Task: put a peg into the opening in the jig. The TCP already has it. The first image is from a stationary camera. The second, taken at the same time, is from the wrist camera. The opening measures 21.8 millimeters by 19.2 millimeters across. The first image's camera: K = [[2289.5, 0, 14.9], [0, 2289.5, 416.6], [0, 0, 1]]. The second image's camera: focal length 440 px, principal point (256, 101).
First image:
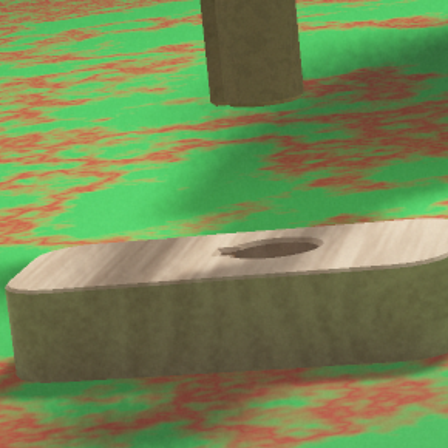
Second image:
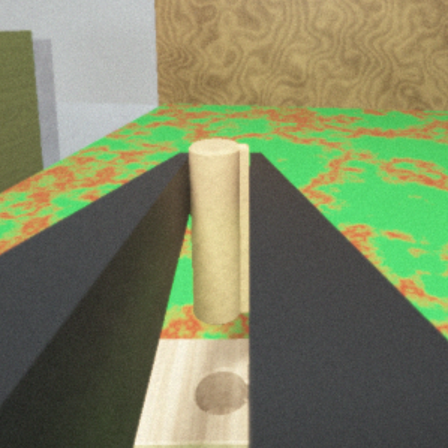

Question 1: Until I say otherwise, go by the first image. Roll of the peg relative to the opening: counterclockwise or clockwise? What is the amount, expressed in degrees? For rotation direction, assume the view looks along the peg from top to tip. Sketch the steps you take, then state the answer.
Across its tip, its midline runs from (223, 104) to (305, 97)
Matched to the opening, that would run from (223, 104) to (305, 97)
So it's rolled about 0°
So: 0 degrees

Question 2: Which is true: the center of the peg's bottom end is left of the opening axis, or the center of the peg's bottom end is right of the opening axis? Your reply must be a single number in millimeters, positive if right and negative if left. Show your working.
Tip at (264, 101), opening at (274, 247)
Gap along the axis ≈ 31.6 mm
Pushed straight in, it lands at (279, 247)
Its miss has a component of 5.1 px right
Scale that way ≈ 4.69 px/mm
Offset = 5.1 / 4.69 = 1.1 mm
So: 1.1

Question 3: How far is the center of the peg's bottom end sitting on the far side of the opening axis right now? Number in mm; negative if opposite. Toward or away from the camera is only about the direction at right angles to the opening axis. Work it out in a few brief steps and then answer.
The first image: tip at (264, 101), opening at (274, 247)
The second image: tip at (217, 310), opening at (221, 389)
Let g be the gap along the axis, d the offset away from the first image's camera, and s the offset to the right in the first image
s ≈ 1.1 mm
In the first image it looks 30.9 mm out along the axis: 0.98 g + 0.2 d = 30.9
In the second image it looks 23.1 mm out along the axis: 0.73 g - 0.68 d - 0.07 s = 23.1
Solving: g = 31.6 mm, d = -0.2 mm
So: -0.2
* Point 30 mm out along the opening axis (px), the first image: (260, 109)
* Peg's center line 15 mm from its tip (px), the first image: (257, 30)
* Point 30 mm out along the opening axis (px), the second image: (220, 315)
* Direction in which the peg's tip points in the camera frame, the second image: [0.00, 0.98, 0.18]
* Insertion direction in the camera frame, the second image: [0.00, 0.98, 0.18]
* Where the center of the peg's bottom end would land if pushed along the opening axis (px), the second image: (218, 389)
